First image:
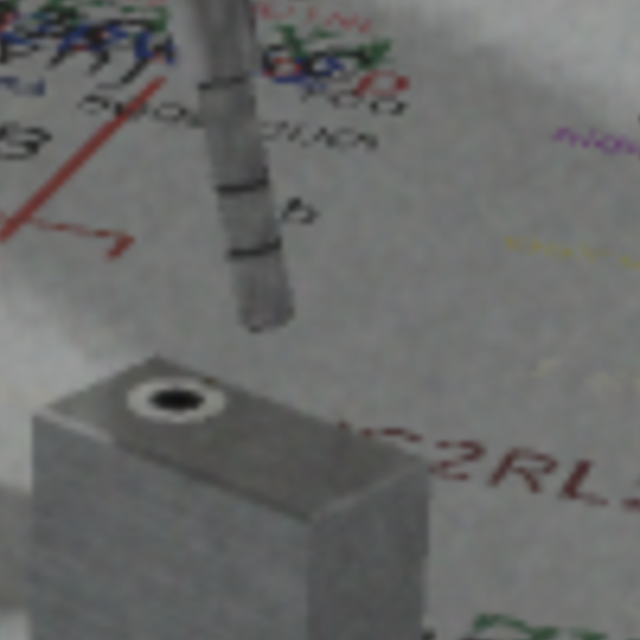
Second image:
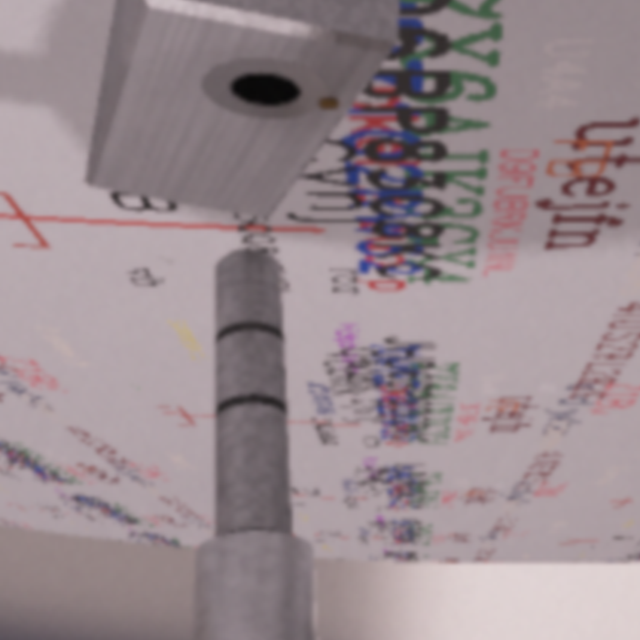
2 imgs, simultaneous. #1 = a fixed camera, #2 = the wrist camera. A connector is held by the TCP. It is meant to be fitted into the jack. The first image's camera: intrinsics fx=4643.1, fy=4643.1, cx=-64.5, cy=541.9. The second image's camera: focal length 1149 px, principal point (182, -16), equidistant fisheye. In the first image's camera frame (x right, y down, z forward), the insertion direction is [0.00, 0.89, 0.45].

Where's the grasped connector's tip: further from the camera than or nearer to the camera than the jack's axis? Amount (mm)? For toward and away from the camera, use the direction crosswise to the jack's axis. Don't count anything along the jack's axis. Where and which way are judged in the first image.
5.7 mm nearer

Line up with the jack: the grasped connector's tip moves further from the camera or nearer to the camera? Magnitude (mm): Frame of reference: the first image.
5.7 mm further

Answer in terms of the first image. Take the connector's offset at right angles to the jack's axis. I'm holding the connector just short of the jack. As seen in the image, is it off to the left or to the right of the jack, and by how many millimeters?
To the right, 10.6 mm

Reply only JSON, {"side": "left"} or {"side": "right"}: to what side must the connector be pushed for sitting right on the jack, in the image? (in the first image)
{"side": "left"}

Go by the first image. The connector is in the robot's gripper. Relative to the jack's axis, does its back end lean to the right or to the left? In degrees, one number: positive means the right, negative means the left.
-12

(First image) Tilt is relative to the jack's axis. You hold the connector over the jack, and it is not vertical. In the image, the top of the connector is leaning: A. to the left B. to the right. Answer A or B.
A

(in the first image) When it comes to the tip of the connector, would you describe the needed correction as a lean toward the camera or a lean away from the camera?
Away
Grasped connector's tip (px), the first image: (268, 326)
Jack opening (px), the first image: (176, 400)
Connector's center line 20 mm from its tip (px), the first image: (237, 159)
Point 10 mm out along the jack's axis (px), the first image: (178, 323)
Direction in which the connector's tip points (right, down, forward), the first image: [0.19, 0.96, 0.21]
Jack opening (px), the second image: (265, 89)
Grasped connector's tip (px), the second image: (247, 261)
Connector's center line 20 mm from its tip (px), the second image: (252, 446)
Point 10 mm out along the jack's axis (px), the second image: (255, 189)
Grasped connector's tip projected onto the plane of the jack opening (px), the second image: (258, 145)
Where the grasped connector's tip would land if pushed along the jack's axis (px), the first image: (265, 423)

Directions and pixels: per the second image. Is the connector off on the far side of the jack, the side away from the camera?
Yes

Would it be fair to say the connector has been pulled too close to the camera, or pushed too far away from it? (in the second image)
pushed
